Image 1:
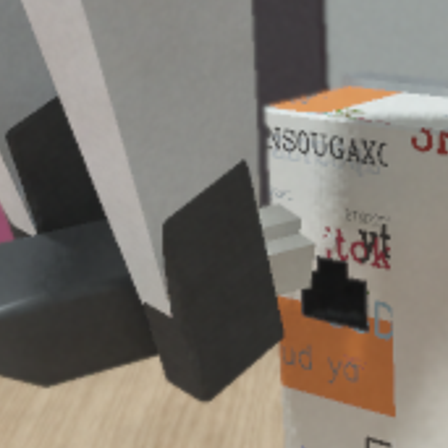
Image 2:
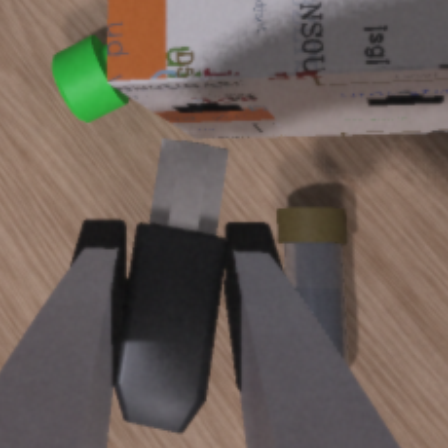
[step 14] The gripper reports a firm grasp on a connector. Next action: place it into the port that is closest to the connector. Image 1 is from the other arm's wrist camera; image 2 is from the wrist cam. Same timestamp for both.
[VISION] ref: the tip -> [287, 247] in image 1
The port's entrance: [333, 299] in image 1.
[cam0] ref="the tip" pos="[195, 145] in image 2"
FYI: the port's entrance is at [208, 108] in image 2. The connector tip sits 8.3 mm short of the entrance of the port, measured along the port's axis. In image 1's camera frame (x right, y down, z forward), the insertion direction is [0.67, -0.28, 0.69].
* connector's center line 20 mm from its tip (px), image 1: [164, 278]
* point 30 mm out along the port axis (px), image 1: [178, 358]
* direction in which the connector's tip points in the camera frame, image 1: [0.78, -0.24, 0.58]
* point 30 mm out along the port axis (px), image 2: [210, 271]
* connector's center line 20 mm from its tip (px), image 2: [178, 259]
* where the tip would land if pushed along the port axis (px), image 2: [194, 99]
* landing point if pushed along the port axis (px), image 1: [328, 233]
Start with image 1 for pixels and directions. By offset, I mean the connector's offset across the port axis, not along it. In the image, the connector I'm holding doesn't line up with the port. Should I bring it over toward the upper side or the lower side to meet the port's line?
lower
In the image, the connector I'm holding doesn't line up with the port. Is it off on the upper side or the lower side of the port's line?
upper
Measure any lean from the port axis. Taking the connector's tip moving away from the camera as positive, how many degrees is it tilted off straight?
-8°
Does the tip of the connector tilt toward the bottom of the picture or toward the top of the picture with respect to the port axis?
down
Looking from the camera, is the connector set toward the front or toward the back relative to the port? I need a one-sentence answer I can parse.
It is set toward the front.
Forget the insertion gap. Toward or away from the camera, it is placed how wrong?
Too much toward the camera
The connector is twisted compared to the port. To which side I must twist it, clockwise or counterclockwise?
Counterclockwise
